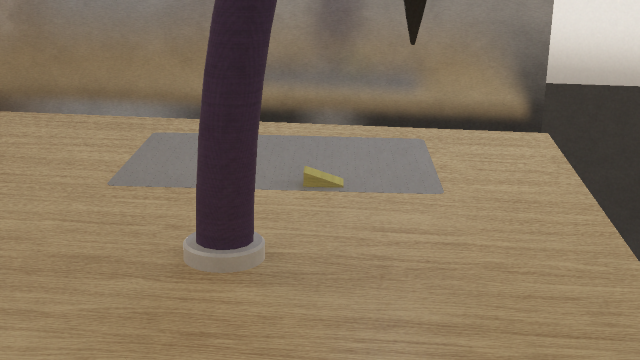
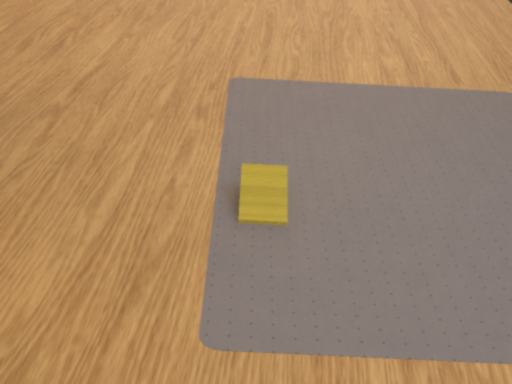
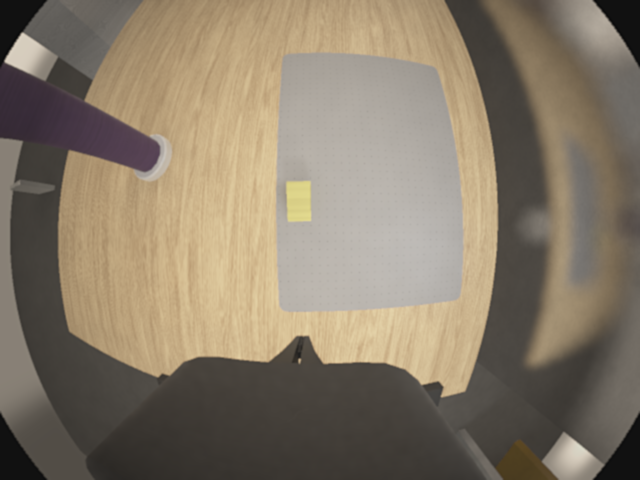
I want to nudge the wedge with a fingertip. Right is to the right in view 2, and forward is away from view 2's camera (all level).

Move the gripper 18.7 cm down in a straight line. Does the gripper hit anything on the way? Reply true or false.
false
